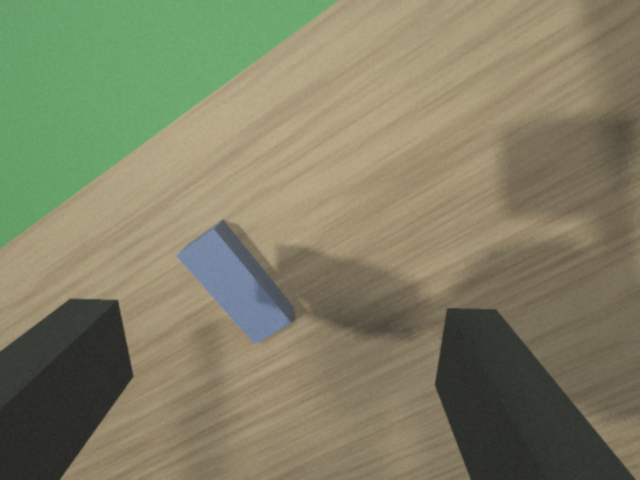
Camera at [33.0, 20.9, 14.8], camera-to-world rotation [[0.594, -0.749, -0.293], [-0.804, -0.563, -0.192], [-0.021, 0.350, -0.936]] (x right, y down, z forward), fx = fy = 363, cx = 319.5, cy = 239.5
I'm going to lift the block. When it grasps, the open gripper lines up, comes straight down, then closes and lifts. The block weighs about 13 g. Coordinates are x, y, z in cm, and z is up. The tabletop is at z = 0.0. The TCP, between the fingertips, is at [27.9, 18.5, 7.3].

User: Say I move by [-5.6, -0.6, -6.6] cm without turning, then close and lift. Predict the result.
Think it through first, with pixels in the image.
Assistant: Open fingertips: [159, 339] and [325, 344]
Their height above the table: 0.7 cm
Way in: clear.
The fingers overlap it by 0.6 cm from their tips.
They meet a corner or a slope.
That's too steep for friction to hold.
Answer: It slips out as the fingers close.

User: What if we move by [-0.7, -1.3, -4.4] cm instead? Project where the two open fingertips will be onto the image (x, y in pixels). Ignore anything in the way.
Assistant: [209, 298] and [418, 303]

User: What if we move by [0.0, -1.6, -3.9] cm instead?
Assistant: [224, 296] and [442, 301]
